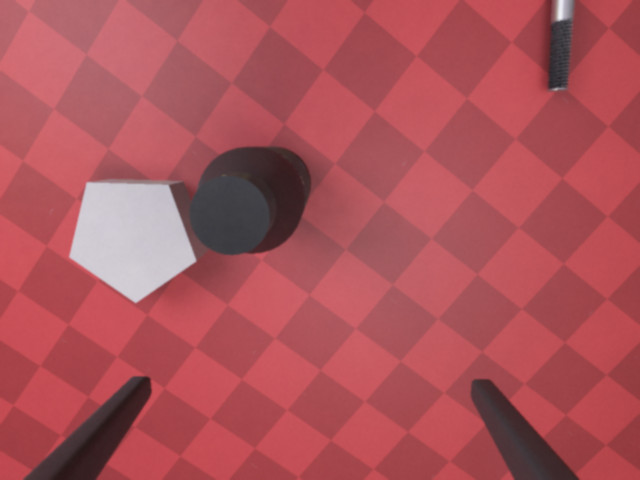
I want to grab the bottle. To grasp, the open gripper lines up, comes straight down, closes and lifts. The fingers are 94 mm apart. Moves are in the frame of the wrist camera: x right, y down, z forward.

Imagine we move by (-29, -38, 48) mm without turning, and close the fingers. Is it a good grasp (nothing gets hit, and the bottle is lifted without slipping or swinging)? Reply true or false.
false
